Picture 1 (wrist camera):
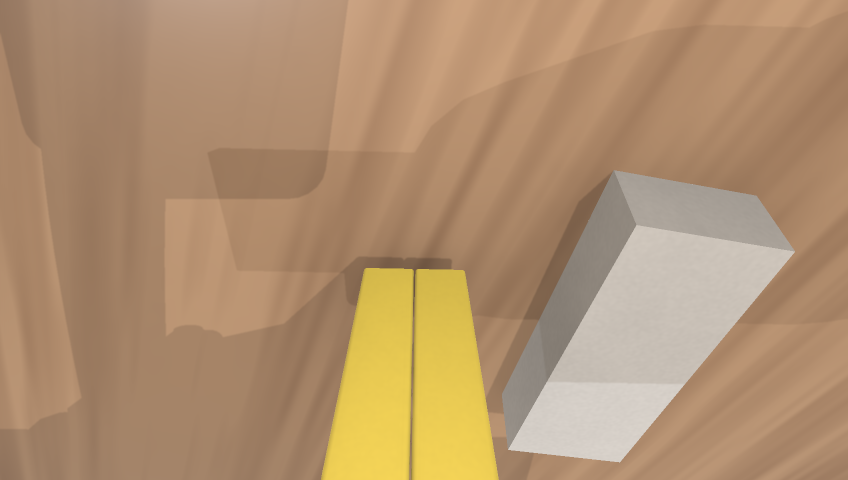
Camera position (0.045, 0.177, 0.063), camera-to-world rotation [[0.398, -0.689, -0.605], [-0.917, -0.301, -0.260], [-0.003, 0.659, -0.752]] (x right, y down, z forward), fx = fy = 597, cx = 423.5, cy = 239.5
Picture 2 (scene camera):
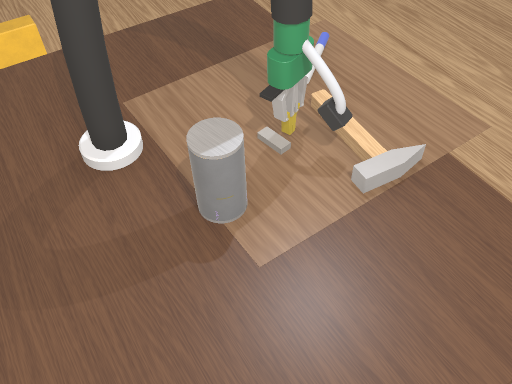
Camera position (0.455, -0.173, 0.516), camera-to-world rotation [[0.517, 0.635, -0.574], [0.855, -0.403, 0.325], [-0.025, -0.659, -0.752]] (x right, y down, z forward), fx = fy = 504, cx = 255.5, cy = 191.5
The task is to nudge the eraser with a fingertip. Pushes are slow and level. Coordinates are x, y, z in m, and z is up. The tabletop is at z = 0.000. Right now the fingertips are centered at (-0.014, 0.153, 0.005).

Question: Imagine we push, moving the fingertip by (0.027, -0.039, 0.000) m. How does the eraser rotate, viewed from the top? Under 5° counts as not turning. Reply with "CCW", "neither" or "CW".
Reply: CW

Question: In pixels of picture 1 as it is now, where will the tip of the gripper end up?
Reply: (755, 262)

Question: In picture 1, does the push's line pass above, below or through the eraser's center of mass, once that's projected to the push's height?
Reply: Above it
